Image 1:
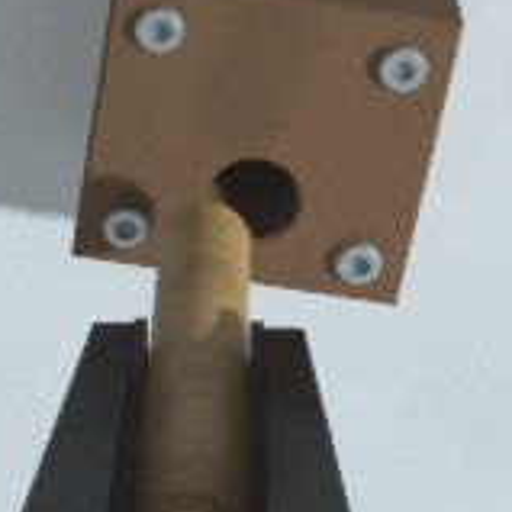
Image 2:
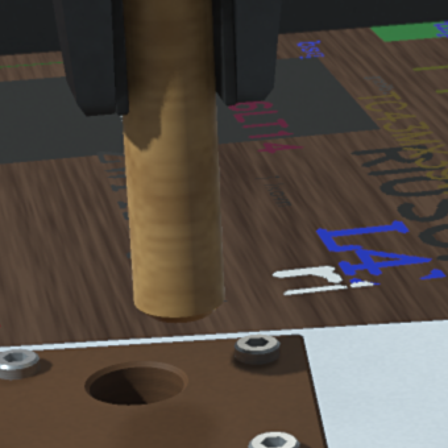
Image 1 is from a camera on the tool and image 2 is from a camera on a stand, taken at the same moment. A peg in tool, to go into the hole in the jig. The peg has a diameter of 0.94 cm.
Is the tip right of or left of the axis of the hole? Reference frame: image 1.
Left
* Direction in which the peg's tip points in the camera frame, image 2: [0.00, 0.93, 0.38]
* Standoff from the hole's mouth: 7.8 mm
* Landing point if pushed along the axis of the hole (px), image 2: (183, 377)
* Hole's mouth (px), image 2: (136, 382)
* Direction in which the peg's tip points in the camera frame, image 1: [0.02, -0.38, 0.92]
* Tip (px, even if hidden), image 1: (204, 235)
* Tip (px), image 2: (180, 309)
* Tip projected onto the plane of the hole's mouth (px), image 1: (206, 198)
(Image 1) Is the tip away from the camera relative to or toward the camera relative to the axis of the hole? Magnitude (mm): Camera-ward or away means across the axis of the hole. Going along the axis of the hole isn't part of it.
0.1 mm toward
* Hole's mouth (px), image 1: (252, 201)
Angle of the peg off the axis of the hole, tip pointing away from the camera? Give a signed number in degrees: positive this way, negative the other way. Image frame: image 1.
0
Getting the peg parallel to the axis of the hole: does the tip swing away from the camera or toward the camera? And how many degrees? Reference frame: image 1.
0°
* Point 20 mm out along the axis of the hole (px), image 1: (252, 301)
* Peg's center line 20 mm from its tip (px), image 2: (170, 127)
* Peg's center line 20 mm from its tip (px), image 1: (199, 343)
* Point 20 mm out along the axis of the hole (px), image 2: (125, 204)
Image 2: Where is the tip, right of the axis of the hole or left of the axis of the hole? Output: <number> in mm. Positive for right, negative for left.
5.0
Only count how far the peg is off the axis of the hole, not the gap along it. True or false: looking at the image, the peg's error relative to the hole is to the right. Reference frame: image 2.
True
